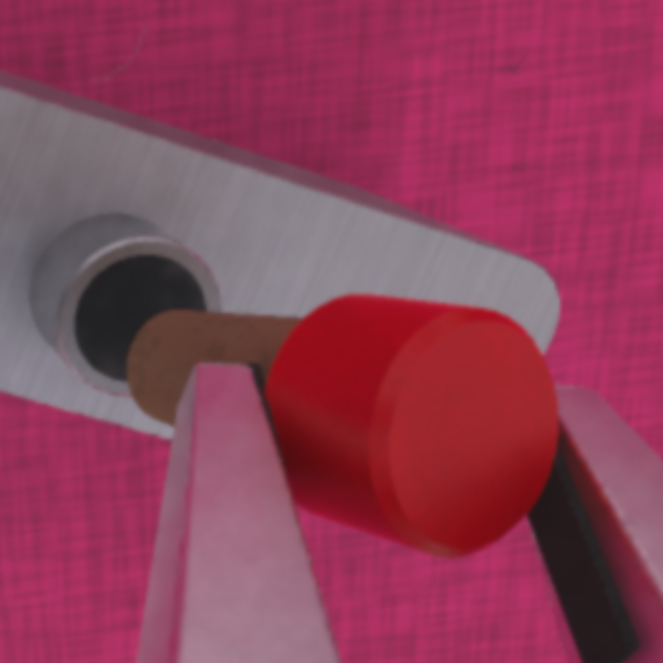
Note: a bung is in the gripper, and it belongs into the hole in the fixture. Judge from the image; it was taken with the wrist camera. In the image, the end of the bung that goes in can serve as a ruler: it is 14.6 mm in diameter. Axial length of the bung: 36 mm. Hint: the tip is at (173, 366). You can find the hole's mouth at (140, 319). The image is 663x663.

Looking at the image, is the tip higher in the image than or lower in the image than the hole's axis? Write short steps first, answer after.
Tip at (173, 366), hole at (140, 319)
Gap along the axis ≈ 5.0 mm
Pushed straight in, it lands at (156, 350)
Its miss has a component of 31.4 px down in the image
Scale that way ≈ 8.62 px/mm
Offset = 31.4 / 8.62 = 3.6 mm
Answer: Lower
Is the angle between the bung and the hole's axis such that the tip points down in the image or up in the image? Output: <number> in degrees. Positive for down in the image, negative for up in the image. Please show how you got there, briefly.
Tip at (173, 366)
30 mm back along its center line: (410, 420)
If it were straight, that would be at (313, 493)
The difference has a component of 61.7 px up in the image
At about 11.05 px/mm, that's 61.7 / 11.05 = 5.6 mm
Its back end leans asin(5.6 / 30) = 11° that way, so its tip points down in the image
Answer: 11
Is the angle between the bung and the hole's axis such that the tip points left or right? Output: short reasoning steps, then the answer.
Tip at (173, 366)
30 mm back along its center line: (410, 420)
If it were straight, that would be at (313, 493)
The difference has a component of 100.0 px right
At about 11.5 px/mm, that's 100.0 / 11.5 = 8.7 mm
Its back end leans asin(8.7 / 30) = 17° that way, so its tip points left
Answer: Left
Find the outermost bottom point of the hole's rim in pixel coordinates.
(134, 382)
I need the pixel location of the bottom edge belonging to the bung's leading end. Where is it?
(175, 421)
